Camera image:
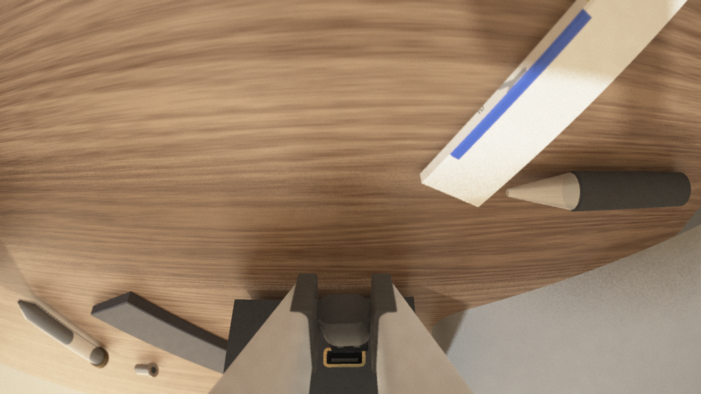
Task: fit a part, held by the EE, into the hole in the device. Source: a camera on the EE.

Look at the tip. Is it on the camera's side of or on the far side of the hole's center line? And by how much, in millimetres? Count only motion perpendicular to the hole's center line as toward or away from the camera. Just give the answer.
0 mm

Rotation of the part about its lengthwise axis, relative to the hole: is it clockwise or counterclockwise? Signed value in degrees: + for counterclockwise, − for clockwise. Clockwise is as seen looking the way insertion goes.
0

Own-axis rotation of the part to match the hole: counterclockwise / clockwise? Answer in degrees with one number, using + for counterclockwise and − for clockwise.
0

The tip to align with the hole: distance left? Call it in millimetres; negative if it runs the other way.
3

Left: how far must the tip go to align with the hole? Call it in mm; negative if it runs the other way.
3
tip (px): [349, 345]
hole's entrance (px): [344, 357]
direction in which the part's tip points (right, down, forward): [0.06, 0.66, 0.75]
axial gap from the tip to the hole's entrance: 10 mm
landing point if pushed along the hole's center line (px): [351, 354]
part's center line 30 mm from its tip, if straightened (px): [342, 309]
